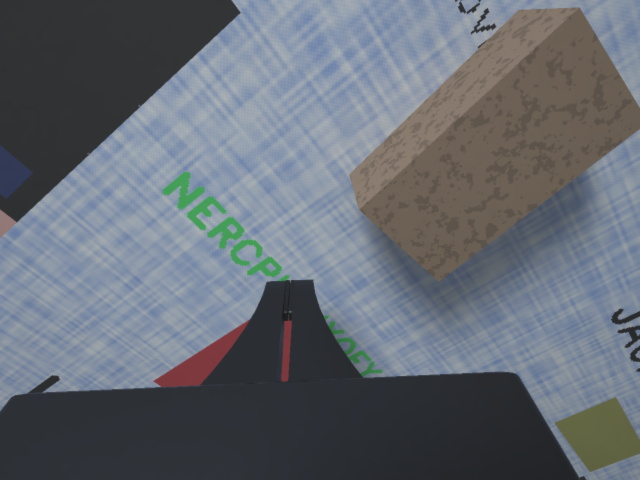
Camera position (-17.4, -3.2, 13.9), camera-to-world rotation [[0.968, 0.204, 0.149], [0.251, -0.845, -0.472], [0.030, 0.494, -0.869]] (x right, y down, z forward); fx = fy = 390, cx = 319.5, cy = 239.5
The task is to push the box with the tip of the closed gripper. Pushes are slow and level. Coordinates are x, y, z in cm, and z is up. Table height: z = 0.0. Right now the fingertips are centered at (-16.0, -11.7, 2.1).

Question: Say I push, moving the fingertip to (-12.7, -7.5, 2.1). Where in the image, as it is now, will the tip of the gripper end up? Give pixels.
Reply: (412, 203)

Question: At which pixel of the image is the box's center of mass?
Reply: (476, 152)

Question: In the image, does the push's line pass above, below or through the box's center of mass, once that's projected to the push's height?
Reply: Through it

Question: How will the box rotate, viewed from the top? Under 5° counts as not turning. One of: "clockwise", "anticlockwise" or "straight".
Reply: straight
